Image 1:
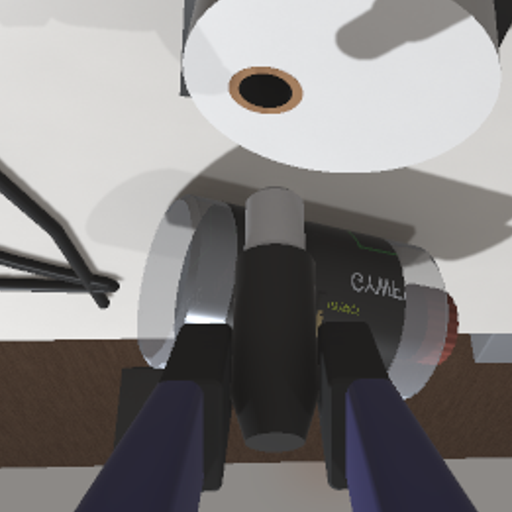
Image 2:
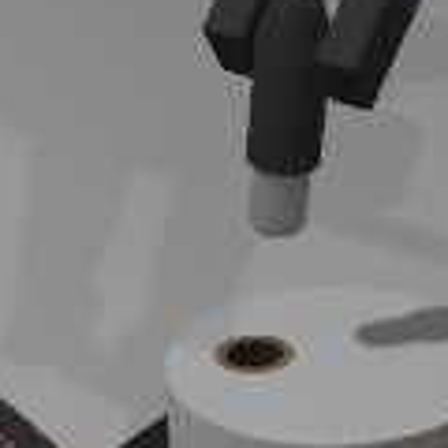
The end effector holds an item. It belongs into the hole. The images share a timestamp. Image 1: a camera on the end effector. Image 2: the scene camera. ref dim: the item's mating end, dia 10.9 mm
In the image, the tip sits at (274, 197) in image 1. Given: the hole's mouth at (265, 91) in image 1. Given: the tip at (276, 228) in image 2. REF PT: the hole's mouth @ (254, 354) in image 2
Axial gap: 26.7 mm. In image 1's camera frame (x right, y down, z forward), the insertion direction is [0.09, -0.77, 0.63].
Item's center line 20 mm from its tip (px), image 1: (274, 294)
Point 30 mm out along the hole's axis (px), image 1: (247, 214)
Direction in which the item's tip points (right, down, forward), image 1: [-0.02, -0.75, 0.66]
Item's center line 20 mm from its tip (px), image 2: (285, 128)
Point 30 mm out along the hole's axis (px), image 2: (250, 211)
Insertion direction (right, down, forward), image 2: [0.04, 0.79, 0.62]
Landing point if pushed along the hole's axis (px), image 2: (279, 355)
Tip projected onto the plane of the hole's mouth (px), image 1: (287, 88)
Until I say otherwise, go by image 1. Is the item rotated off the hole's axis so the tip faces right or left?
Left
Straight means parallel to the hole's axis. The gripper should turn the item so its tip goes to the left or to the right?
So the tip goes to the right.
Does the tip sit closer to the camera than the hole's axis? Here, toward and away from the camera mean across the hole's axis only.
Yes
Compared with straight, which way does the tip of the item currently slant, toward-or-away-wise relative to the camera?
Away from the camera
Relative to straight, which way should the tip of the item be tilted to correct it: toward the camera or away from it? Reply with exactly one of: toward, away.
toward
